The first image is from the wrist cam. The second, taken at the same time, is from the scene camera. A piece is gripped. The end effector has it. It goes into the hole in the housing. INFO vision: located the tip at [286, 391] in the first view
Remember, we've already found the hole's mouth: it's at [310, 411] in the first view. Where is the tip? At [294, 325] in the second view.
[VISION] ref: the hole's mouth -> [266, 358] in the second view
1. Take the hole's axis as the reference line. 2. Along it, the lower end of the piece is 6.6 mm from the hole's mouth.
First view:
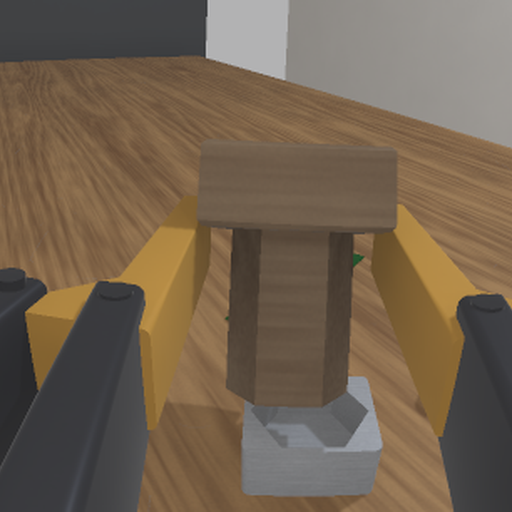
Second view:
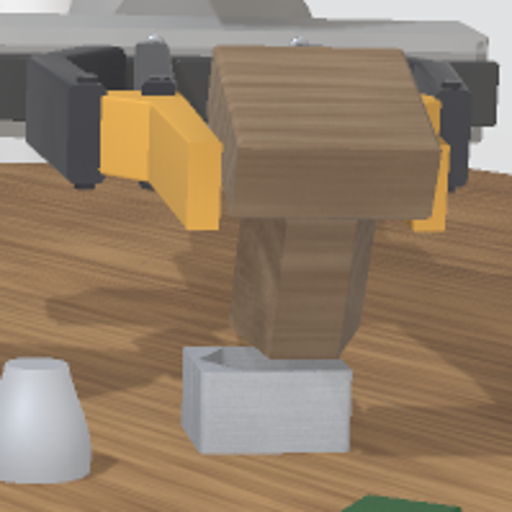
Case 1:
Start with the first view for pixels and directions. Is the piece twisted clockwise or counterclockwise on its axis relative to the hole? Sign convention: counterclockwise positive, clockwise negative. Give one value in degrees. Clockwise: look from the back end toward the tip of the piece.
-1

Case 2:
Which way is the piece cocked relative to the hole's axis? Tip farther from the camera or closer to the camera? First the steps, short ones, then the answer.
If it were straight, the piece would be seen about 49° from end-on
It's seen about 74° from end-on
Its back end leans 74 - 49 = 25° farther from the camera, so its tip points closer to the camera
Answer: closer

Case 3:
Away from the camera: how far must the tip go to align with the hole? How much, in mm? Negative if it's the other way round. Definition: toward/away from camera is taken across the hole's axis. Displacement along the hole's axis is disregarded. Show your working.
The first view: tip at [286, 391], hole at [310, 411]
The second view: tip at [294, 325], hole at [266, 358]
Let g be the gap along the axis, d the offset away from the first view's camera, and s the offset to the right in the first view
s ≈ -5.5 mm
In the first view it looks 4.1 mm out along the axis: 0.73 g + 0.69 d + 0.02 s = 4.1
In the second view it looks 6.7 mm out along the axis: 0.98 g - 0.19 d - 0.02 s = 6.7
Solving: g = 6.6 mm, d = -0.8 mm
Answer: 0.8
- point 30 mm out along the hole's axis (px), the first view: [320, 303]
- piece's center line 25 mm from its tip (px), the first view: [291, 280]
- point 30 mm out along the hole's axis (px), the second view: [270, 206]
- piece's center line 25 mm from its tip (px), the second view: [308, 217]
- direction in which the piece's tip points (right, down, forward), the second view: [-0.09, 0.83, 0.55]
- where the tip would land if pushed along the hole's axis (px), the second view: [293, 358]
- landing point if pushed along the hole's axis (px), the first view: [285, 412]

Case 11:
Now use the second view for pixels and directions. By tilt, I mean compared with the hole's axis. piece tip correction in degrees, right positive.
5

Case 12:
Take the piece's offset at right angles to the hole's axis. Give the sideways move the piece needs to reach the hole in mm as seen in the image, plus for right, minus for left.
-5.4 mm

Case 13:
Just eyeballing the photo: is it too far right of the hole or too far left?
It's too far right.
